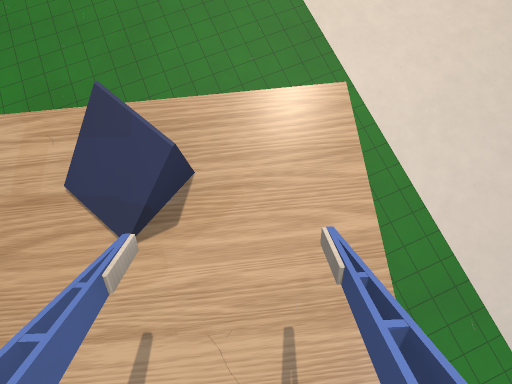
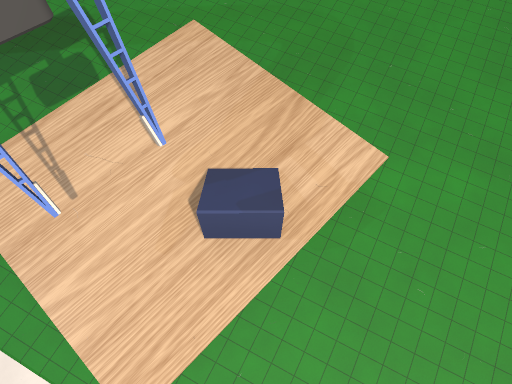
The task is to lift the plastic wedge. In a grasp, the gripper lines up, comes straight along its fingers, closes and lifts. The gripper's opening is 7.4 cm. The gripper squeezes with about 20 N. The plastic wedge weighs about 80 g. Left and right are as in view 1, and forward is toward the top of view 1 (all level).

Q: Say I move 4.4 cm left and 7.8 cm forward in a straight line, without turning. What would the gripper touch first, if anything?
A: Nothing
